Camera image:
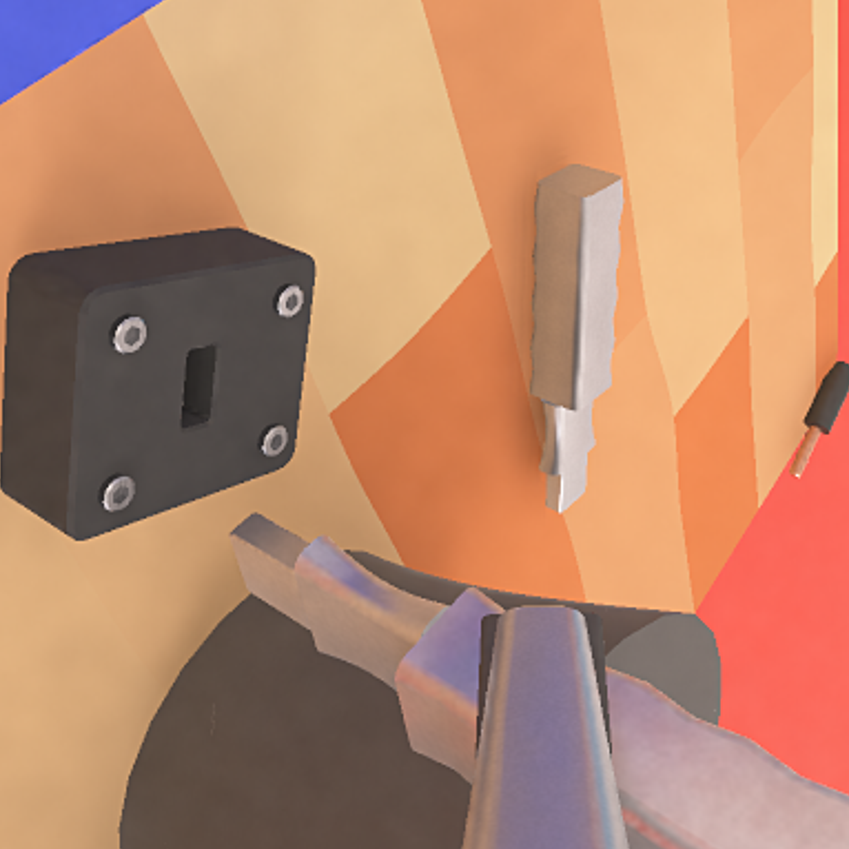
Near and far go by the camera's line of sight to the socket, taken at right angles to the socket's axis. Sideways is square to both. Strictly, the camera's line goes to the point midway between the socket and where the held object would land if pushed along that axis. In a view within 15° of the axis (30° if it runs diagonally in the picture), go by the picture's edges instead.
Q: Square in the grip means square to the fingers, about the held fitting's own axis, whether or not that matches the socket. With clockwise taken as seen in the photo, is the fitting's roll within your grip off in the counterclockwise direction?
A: Yes

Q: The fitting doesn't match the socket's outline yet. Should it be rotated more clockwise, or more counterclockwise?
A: It should be rotated more clockwise.

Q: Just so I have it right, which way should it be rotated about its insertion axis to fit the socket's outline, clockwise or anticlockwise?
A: Clockwise

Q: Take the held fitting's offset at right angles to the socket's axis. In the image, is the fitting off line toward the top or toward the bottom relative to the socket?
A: Toward the bottom

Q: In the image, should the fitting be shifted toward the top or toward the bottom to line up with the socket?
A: Toward the top

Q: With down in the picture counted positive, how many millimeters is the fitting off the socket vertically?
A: 13.1 mm
